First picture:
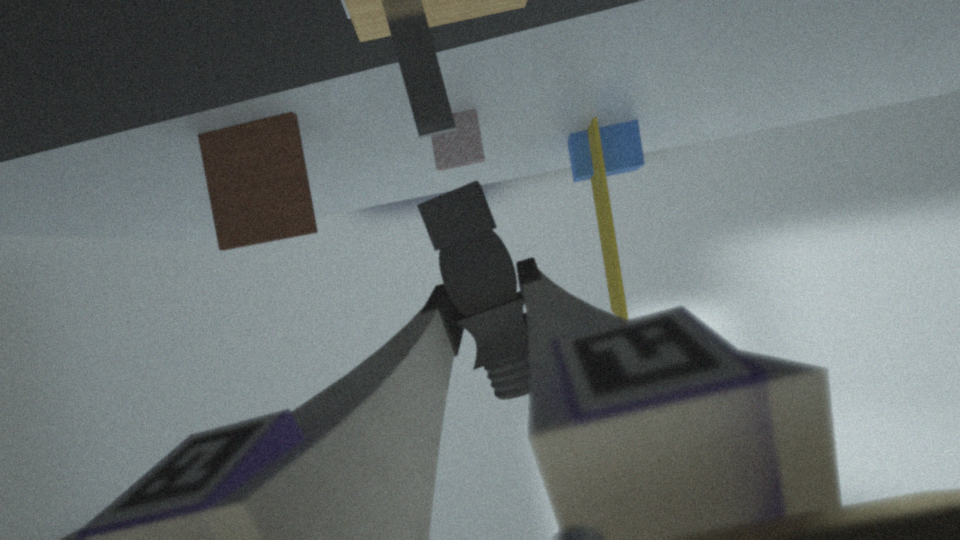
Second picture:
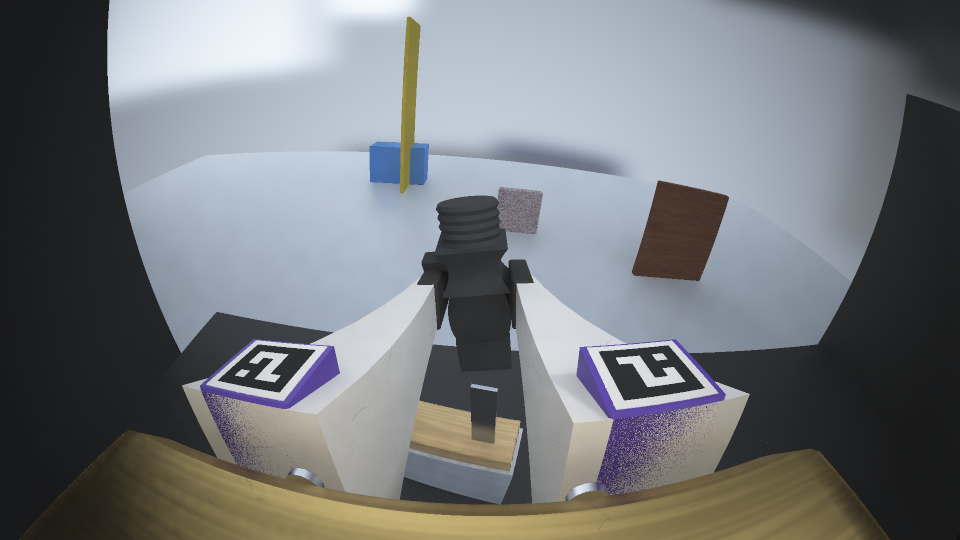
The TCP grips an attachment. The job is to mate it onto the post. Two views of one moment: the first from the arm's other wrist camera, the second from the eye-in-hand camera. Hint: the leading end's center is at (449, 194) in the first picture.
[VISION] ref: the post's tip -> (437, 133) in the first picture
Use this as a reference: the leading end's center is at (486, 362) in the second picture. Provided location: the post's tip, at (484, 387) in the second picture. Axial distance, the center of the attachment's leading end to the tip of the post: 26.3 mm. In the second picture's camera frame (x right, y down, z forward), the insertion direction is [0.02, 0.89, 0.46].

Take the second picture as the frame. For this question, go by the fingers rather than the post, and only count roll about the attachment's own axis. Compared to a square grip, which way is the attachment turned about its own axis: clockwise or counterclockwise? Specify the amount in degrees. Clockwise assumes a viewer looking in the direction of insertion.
0°
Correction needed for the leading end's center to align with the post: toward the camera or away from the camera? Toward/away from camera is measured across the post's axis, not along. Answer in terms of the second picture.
Away
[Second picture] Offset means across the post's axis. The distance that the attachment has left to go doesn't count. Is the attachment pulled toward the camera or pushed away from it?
pulled
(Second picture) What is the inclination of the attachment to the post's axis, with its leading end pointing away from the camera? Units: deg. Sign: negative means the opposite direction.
-1
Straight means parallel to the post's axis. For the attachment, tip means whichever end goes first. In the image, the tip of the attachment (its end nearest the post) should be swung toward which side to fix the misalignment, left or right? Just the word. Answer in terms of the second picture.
left
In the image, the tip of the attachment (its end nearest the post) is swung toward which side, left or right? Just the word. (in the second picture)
right
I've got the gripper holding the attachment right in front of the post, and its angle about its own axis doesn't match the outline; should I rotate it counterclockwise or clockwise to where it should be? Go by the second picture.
Rotate it 13° clockwise.
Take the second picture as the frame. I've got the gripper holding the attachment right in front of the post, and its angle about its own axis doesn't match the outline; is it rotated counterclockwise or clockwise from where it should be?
It's rotated 13° counterclockwise from where it should be.
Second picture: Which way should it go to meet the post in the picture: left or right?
Left
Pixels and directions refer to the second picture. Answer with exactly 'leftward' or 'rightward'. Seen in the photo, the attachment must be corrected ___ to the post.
leftward
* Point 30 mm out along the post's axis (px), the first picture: (457, 204)
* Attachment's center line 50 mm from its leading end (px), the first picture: (494, 311)
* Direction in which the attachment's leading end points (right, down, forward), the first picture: [-0.36, -0.93, -0.04]
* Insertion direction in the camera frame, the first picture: [-0.26, -0.96, -0.04]
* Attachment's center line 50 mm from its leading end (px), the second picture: (476, 276)
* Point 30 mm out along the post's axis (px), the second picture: (484, 349)
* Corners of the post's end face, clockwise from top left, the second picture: (471, 383), (498, 388), (497, 391), (470, 387)
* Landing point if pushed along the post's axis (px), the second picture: (485, 395)
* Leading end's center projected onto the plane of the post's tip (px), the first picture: (431, 129)
